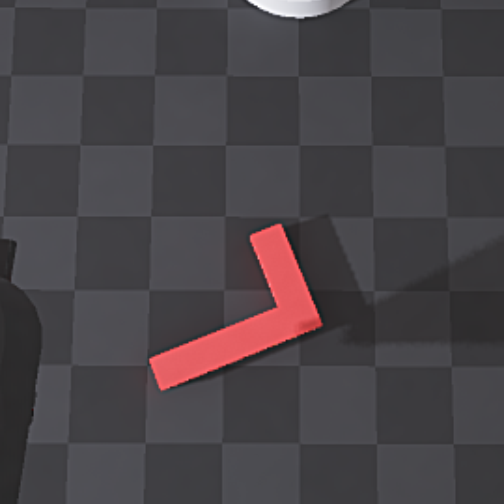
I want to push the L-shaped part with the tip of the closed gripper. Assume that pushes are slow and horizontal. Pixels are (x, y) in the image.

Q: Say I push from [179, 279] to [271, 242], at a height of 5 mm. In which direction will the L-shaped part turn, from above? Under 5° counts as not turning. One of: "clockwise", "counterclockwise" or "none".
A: clockwise
